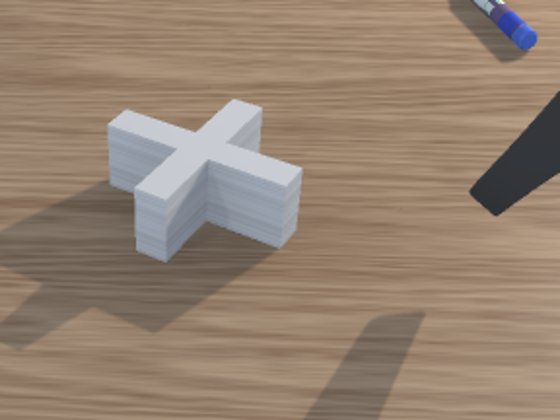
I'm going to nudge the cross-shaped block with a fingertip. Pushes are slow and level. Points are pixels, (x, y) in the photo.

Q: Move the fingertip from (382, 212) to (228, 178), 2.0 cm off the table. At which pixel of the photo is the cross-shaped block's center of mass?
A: (201, 176)

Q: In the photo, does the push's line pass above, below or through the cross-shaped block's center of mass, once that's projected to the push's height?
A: Through it

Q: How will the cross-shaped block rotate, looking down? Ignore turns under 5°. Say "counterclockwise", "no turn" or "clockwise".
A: no turn
